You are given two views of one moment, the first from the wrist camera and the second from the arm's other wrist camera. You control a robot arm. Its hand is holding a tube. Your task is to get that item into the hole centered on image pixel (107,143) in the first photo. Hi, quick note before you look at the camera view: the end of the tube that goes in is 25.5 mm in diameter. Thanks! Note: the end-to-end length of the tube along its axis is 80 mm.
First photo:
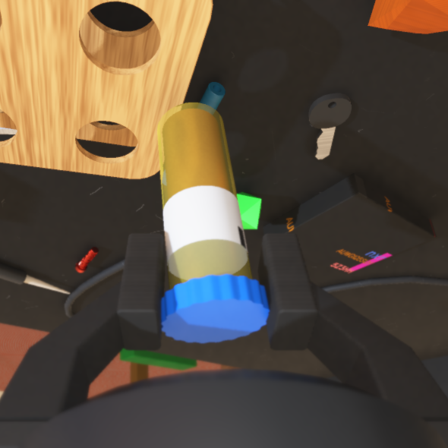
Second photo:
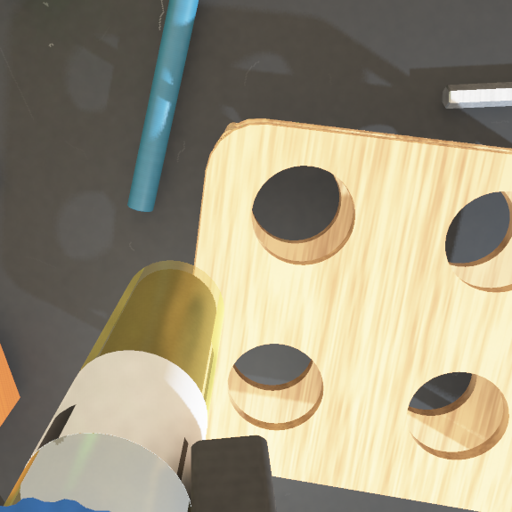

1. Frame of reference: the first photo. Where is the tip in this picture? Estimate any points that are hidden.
[190, 128]

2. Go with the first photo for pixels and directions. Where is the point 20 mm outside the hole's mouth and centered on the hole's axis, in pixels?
[105, 182]

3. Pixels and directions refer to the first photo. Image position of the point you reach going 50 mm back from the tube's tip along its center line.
[204, 236]

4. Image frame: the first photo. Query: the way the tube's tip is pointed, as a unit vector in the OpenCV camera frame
[-0.09, -0.87, 0.49]

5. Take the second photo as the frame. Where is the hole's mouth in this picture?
[302, 216]

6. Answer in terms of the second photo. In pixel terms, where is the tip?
[174, 305]

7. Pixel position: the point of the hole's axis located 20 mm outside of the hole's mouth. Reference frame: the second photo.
[312, 237]

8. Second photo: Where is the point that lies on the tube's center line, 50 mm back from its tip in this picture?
[122, 455]

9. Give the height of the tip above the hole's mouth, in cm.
0.9 cm

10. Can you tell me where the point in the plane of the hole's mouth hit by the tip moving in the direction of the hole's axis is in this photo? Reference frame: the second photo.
[178, 291]

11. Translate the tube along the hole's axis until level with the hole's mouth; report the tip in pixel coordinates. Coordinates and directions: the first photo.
[189, 111]

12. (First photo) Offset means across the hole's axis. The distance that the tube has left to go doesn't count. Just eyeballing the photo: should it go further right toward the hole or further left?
It should go further left.

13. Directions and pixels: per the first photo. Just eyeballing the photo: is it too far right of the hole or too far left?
It's too far right.

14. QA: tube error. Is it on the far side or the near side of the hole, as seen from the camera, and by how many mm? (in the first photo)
Near side, 20 mm

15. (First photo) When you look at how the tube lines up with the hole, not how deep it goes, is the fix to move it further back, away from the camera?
Yes

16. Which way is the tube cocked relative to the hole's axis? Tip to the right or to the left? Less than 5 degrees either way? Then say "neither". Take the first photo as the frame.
neither

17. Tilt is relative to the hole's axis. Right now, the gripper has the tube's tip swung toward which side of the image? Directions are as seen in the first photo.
Left

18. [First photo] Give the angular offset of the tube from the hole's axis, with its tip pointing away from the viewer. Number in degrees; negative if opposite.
5
